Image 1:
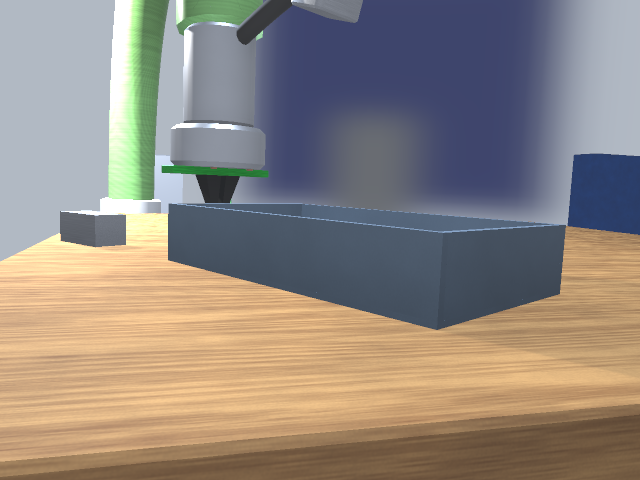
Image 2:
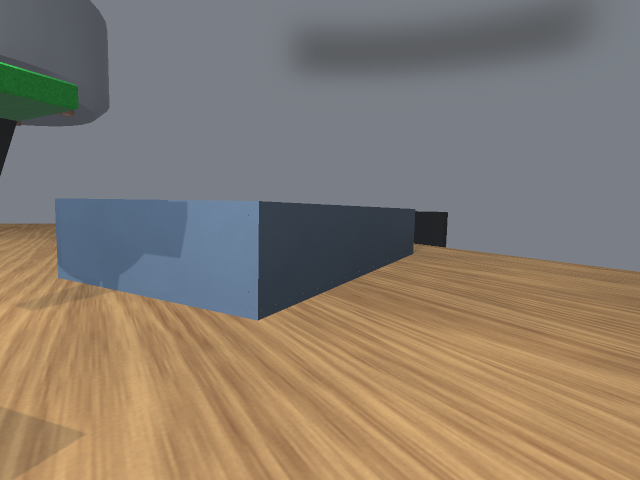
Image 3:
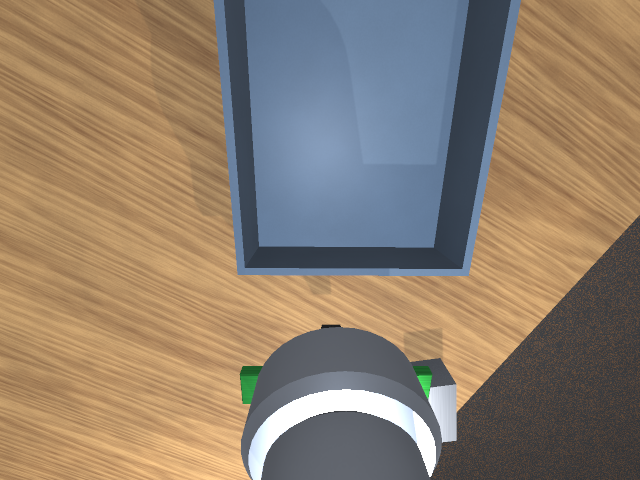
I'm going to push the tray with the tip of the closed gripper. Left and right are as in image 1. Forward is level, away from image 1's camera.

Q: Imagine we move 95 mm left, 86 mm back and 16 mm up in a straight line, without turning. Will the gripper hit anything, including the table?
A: No.
